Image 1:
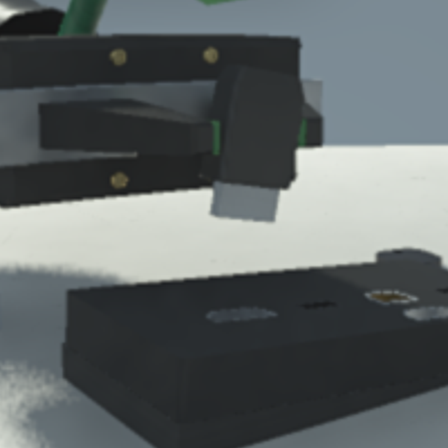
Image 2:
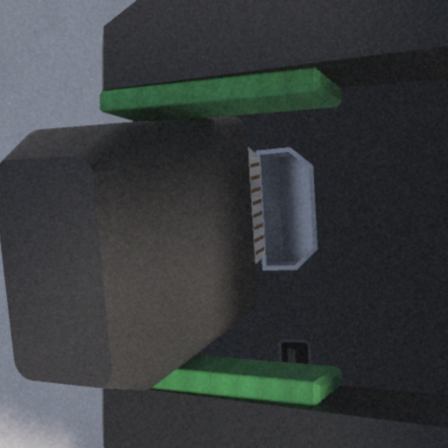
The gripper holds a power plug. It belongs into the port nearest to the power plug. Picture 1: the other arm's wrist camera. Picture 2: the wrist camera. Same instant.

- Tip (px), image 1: (239, 218)
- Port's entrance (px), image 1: (238, 314)
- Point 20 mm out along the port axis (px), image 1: (243, 247)
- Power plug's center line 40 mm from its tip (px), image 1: (262, 80)
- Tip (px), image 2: (235, 206)
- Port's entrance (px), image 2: (286, 209)
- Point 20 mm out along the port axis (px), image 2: (245, 211)
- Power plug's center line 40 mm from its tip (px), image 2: (71, 266)
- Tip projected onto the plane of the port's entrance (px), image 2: (296, 204)
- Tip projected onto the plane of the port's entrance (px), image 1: (233, 313)

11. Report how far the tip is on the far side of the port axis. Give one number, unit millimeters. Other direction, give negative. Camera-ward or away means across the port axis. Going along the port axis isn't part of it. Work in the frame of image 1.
1.0

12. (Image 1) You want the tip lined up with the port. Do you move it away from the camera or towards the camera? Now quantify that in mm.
Towards, 1.0 mm

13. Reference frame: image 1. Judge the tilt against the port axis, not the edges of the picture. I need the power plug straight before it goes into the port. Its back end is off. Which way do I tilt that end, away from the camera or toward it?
Toward the camera.

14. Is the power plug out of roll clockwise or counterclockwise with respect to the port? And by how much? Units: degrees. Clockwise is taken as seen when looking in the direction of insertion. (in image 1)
Clockwise, 2°

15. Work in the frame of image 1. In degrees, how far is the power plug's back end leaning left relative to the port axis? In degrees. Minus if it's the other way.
-6

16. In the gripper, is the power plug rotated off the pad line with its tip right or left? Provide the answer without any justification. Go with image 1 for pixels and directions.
Left
